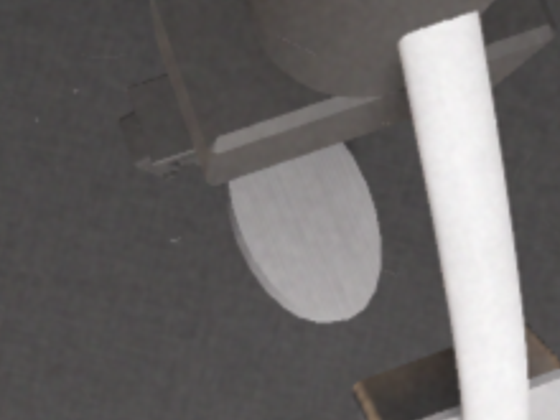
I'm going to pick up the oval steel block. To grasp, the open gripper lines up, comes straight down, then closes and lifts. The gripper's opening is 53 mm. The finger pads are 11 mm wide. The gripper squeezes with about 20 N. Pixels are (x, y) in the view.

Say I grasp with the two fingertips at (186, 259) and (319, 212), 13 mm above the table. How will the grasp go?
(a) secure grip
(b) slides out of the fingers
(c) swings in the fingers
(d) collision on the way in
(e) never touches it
d
